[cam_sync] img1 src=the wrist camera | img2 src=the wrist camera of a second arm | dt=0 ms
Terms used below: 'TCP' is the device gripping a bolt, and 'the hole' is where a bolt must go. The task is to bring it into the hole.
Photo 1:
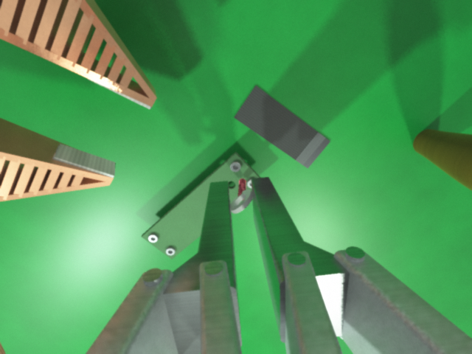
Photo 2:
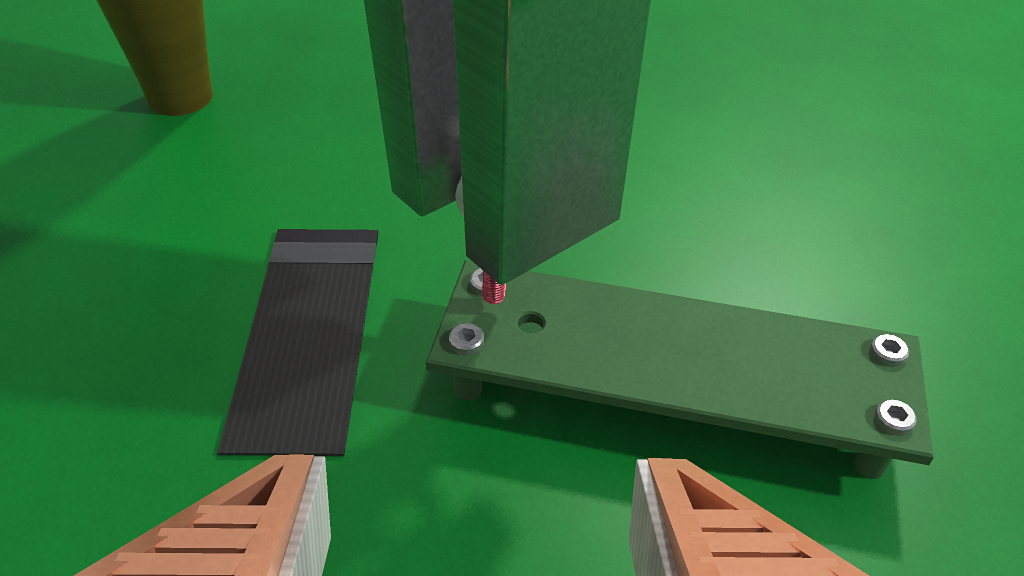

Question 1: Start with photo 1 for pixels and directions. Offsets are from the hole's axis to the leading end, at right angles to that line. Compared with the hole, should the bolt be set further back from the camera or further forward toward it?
Further back

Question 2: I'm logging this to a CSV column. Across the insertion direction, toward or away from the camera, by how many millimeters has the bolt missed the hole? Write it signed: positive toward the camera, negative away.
3

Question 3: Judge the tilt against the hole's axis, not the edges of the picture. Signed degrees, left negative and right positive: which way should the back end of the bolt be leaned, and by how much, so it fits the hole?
+4°

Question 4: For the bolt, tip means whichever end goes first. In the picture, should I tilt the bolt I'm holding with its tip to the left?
Yes

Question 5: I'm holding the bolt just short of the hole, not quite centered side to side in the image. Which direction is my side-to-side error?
Rightward.

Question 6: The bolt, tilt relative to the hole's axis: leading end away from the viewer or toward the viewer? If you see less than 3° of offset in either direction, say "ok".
ok
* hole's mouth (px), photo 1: (231,184)
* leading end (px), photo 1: (242,181)
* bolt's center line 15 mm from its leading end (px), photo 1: (241,194)
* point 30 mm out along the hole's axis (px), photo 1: (232,212)
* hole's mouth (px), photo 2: (530,322)
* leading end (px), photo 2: (493,296)
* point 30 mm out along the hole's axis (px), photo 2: (536,184)
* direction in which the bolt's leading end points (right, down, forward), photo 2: [-0.06, 0.66, 0.75]
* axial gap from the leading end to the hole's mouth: 3 mm
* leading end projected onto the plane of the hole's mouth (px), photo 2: (493,308)
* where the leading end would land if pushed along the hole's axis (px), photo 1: (242,179)
